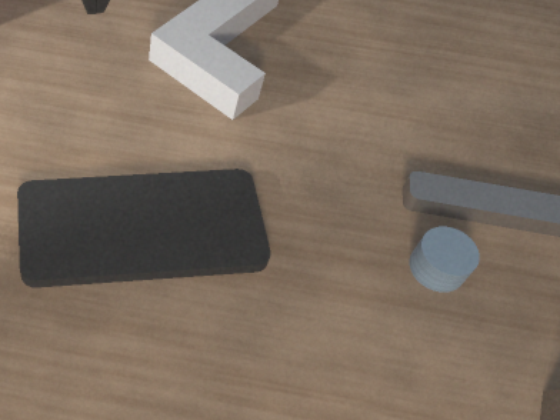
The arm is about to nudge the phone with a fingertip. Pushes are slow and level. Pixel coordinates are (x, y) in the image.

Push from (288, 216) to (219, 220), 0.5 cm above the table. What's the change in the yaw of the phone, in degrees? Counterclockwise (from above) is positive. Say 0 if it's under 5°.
0
